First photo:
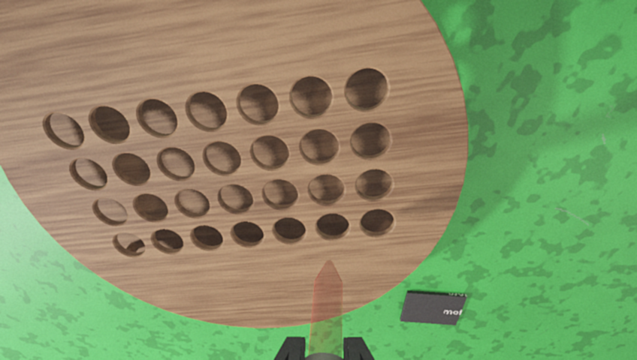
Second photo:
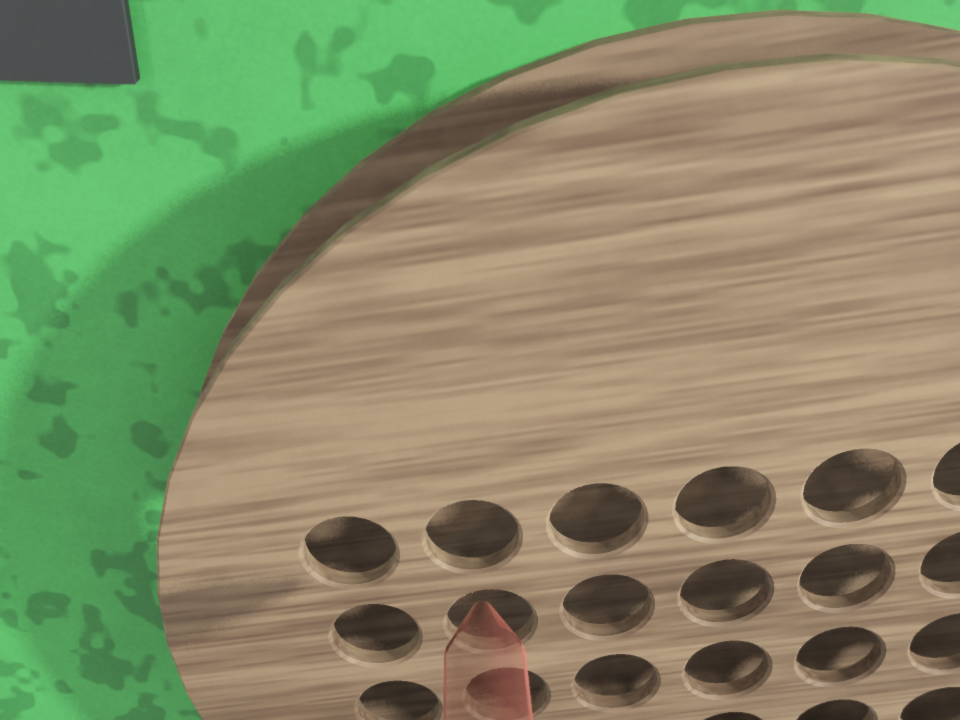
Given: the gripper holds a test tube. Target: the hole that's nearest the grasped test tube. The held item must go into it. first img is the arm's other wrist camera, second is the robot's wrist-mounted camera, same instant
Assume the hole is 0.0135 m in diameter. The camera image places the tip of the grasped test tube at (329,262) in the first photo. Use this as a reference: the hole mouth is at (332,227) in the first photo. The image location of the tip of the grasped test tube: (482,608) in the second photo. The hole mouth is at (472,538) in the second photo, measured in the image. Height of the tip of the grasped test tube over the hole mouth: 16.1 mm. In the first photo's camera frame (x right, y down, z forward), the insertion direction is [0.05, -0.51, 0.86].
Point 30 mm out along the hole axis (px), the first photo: (331,285)
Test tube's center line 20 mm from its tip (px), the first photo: (327,313)
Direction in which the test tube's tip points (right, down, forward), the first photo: [0.06, -0.62, 0.78]
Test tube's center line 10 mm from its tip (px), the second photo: (485,665)
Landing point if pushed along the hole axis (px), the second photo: (479,520)
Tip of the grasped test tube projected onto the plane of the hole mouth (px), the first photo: (330,233)
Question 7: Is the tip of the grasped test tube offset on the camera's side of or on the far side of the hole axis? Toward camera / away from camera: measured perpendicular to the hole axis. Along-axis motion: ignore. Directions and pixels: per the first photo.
Far side
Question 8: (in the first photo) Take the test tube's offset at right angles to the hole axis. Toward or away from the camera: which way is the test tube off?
Away from the camera
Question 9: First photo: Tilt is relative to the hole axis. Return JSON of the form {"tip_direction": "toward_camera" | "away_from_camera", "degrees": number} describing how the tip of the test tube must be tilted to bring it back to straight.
{"tip_direction": "away_from_camera", "degrees": 8}
